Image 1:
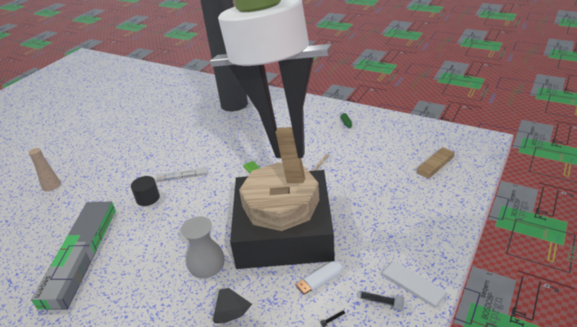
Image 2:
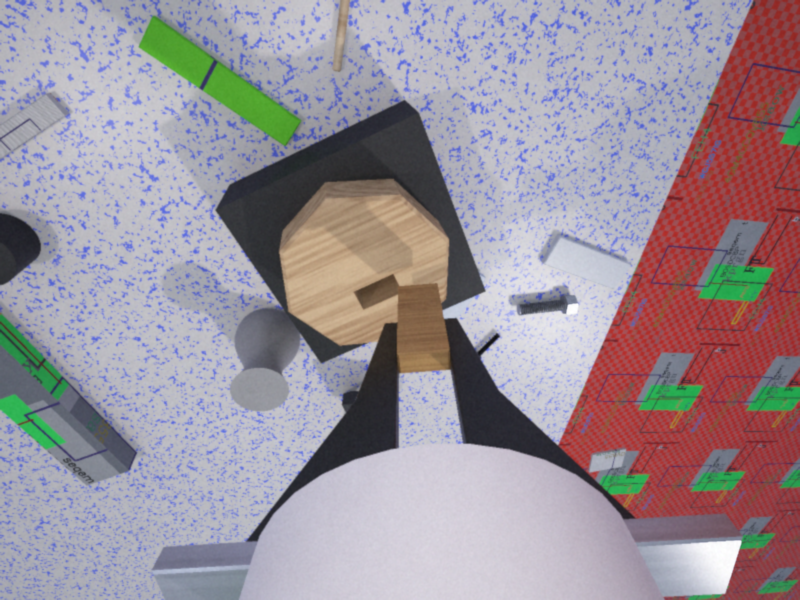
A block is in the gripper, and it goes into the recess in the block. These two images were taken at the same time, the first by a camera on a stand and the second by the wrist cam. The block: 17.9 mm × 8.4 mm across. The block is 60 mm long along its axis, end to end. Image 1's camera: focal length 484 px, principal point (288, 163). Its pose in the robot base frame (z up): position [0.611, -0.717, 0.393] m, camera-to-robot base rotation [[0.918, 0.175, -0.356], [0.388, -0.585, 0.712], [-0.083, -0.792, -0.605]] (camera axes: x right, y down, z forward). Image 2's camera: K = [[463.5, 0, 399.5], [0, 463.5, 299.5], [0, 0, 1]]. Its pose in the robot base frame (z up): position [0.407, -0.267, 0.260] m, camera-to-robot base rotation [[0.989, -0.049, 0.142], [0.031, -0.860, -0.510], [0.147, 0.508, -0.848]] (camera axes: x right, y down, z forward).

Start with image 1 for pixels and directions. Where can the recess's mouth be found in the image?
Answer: (279, 190)

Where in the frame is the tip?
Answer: (296, 181)

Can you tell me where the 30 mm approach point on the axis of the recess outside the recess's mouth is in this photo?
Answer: (276, 168)

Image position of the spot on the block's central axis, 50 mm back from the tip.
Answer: (287, 137)

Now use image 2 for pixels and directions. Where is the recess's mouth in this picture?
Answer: (378, 292)

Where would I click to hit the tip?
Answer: (418, 292)

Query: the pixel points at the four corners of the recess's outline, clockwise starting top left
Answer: (353, 291), (393, 273), (402, 292), (363, 309)

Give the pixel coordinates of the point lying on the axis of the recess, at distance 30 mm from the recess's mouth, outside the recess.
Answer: (385, 326)

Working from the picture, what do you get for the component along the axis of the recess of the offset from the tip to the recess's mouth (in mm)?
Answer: 12.2 mm

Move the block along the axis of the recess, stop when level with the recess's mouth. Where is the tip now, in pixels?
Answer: (413, 279)

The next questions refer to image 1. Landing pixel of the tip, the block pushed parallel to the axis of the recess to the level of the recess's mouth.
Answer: (297, 190)

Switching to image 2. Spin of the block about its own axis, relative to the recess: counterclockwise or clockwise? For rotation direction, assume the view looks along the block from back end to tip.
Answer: clockwise

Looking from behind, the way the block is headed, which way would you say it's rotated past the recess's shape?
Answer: Clockwise.

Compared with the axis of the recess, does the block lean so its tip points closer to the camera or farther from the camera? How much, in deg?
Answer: farther, 8.3°

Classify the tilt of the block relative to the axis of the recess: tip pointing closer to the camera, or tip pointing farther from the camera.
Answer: farther

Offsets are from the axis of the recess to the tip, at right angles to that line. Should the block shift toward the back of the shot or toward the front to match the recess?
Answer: Toward the back

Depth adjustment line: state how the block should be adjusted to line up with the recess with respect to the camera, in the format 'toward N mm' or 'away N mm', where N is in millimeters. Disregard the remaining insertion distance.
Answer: away 1.0 mm
